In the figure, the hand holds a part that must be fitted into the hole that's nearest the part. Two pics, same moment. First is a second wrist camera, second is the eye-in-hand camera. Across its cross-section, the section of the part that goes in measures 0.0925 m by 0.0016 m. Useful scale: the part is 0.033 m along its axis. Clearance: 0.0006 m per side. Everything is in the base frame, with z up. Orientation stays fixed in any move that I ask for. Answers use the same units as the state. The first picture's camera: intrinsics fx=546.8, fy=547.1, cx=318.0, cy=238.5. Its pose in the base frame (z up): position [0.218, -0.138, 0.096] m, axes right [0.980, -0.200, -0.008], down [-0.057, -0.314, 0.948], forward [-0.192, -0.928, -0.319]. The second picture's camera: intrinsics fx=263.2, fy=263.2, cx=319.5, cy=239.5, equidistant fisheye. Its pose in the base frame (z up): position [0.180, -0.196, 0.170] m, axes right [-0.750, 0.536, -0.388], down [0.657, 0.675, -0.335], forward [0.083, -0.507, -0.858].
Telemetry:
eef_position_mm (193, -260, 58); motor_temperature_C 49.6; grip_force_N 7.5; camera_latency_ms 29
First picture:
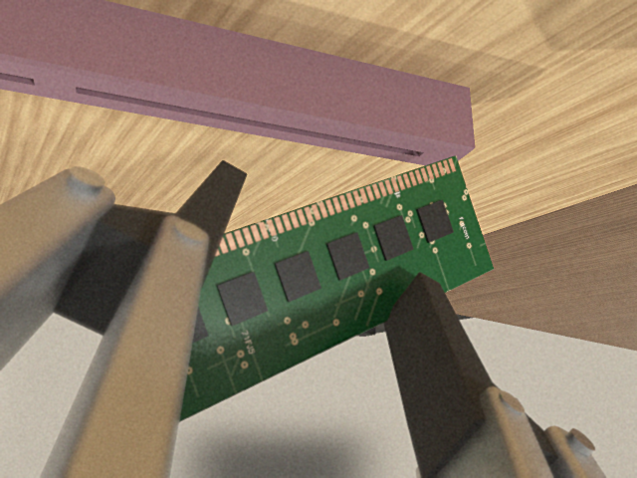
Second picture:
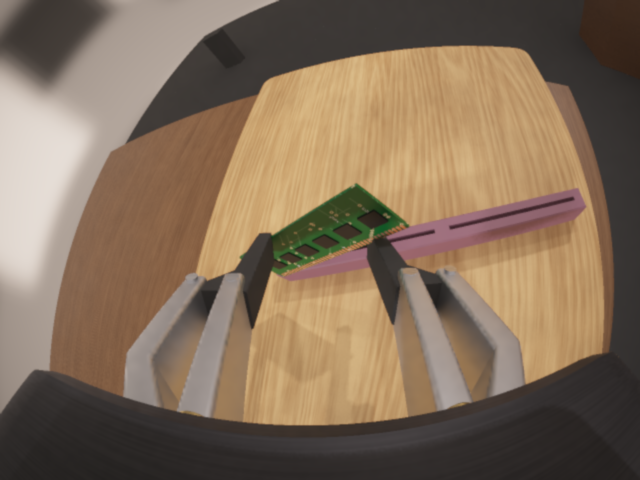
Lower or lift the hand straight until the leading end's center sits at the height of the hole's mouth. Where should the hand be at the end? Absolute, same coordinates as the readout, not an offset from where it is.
(193, -260, 32)
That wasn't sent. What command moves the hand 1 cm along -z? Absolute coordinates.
(193, -260, 48)
